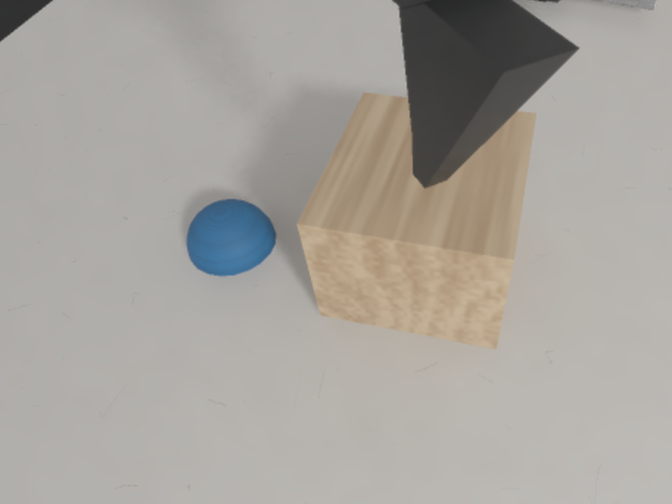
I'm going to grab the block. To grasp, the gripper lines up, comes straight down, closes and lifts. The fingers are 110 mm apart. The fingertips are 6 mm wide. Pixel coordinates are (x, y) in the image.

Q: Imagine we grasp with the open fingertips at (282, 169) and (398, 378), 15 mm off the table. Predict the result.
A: It slips out as the fingers close.
